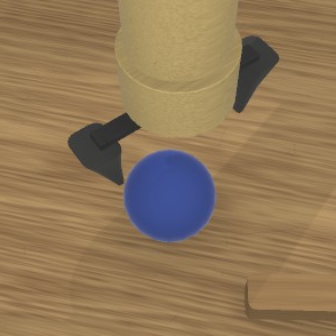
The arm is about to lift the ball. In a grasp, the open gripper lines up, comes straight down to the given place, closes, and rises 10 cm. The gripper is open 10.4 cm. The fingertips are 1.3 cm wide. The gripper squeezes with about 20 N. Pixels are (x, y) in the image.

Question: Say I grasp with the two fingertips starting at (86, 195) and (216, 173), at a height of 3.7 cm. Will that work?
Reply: Yes
